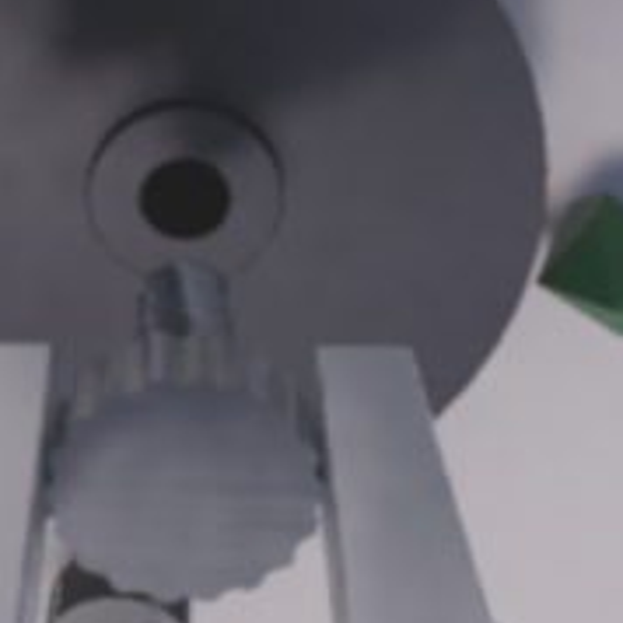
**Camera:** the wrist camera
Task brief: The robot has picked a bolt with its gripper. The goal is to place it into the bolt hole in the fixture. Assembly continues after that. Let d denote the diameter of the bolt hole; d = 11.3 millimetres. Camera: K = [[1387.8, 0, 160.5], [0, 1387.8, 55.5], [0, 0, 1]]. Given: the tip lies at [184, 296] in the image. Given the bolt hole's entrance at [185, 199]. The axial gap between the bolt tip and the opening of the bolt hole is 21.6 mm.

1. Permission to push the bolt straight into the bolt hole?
Yes. It's lined up and straight, so slide it straight in.
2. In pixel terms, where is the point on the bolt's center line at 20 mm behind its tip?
[184, 415]
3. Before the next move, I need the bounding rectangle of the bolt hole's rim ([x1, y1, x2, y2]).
[138, 158, 231, 240]
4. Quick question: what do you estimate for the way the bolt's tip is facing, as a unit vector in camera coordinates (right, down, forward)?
[0.02, -0.39, 0.92]
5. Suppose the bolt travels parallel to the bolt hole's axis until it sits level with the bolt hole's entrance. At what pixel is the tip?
[184, 198]
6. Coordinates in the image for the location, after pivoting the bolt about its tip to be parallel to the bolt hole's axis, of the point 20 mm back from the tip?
[184, 415]
